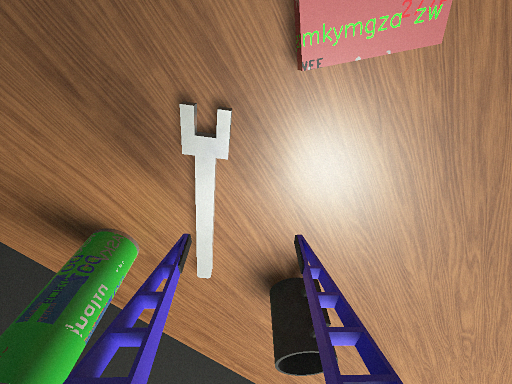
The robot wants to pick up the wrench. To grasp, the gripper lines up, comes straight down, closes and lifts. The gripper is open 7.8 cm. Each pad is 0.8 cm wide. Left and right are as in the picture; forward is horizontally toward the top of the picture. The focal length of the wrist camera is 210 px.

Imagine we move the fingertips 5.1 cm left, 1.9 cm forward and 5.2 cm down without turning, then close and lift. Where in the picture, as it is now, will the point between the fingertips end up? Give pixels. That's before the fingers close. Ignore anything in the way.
(188, 181)

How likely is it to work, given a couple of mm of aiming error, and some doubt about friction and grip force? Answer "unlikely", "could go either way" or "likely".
likely
